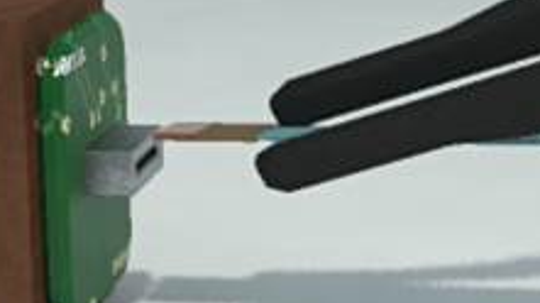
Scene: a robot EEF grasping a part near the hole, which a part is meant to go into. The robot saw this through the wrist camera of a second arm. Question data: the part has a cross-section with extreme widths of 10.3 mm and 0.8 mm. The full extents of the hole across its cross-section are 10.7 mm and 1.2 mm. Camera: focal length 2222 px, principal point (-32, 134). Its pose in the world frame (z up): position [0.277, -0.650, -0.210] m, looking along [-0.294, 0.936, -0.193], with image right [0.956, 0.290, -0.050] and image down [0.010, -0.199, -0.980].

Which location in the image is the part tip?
(164, 131)

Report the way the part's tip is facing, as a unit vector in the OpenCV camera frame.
[-0.95, -0.02, 0.30]

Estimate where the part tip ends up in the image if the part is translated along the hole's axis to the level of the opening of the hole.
(146, 131)

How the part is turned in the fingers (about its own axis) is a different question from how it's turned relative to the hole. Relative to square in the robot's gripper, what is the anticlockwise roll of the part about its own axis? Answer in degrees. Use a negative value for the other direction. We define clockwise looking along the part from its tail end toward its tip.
-29

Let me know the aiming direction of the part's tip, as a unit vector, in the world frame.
[-1.00, 0.01, 0.00]

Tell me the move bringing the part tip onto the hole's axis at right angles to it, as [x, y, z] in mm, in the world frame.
[0.0, 0.5, -3.0]

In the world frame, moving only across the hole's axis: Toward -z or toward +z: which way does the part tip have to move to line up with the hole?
-z

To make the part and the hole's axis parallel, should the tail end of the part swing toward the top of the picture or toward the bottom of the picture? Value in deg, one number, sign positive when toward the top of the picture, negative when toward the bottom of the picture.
0

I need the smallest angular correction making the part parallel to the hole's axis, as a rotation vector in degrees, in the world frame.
[0, 0, 1]
